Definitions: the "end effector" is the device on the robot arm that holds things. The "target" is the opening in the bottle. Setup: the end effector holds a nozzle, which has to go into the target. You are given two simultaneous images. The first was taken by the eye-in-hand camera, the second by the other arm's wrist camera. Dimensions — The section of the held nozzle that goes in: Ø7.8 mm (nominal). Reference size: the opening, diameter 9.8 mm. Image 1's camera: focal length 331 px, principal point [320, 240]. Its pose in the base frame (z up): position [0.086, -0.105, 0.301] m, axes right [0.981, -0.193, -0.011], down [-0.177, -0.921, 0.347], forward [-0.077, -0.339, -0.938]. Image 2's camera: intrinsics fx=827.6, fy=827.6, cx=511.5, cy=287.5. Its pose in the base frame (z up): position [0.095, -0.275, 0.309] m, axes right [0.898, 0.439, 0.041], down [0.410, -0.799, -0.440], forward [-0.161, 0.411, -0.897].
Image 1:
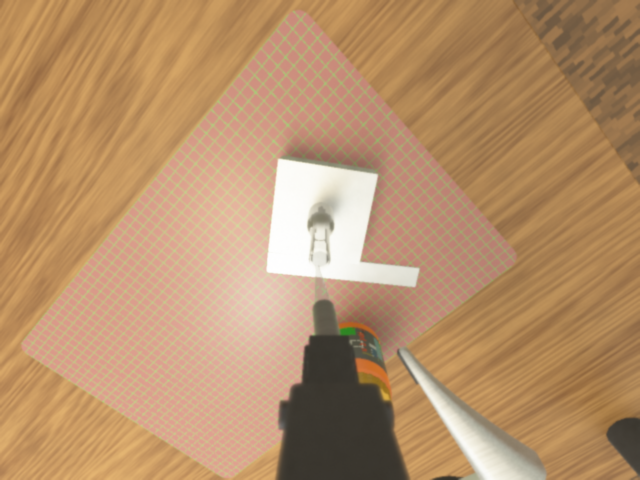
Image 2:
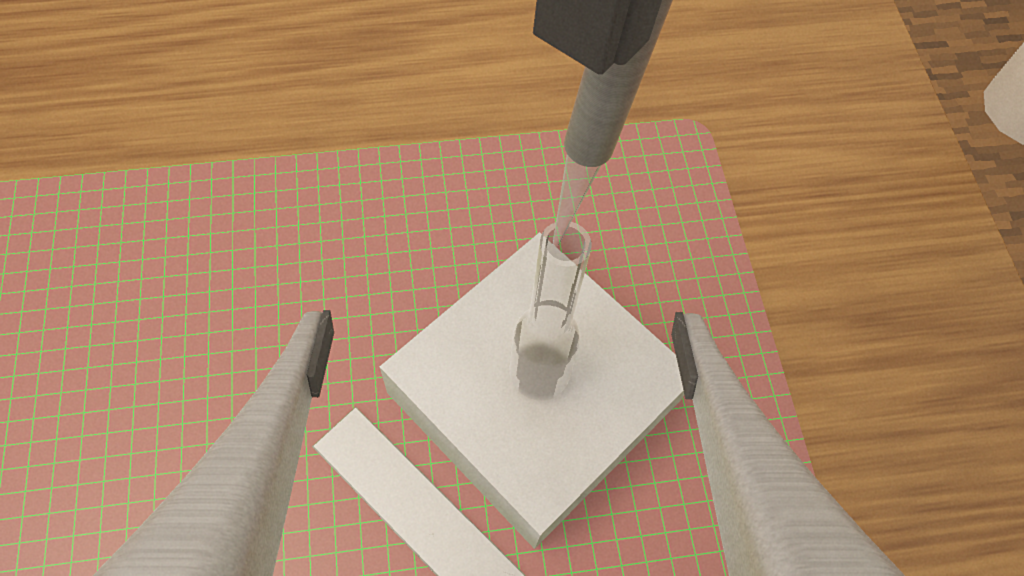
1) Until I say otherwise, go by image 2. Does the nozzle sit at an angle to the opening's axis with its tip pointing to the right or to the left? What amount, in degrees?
Left, 4°
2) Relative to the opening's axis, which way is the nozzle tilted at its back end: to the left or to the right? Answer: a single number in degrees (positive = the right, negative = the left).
4
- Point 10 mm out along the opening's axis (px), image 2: [569, 222]
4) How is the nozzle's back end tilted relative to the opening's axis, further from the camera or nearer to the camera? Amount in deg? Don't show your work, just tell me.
Nearer, 3°
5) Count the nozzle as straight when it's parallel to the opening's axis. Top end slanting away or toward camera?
toward
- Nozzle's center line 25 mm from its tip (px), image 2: [572, 193]
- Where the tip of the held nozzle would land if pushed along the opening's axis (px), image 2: [555, 247]
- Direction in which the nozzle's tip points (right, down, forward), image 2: [-0.10, 0.38, 0.92]
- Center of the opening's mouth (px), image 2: [565, 243]
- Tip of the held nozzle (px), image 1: [317, 264]
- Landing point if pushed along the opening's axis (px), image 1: [317, 263]
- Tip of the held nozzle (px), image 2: [555, 243]
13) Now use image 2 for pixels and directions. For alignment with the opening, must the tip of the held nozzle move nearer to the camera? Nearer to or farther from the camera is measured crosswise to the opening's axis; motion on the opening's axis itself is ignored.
No
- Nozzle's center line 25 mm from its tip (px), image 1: [320, 287]
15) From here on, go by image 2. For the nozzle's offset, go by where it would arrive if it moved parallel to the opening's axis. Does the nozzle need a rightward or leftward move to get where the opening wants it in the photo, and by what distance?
Rightward, 2.3 mm
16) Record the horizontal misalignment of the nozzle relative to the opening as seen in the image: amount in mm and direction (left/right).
2.3 mm left
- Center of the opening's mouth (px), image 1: [319, 259]
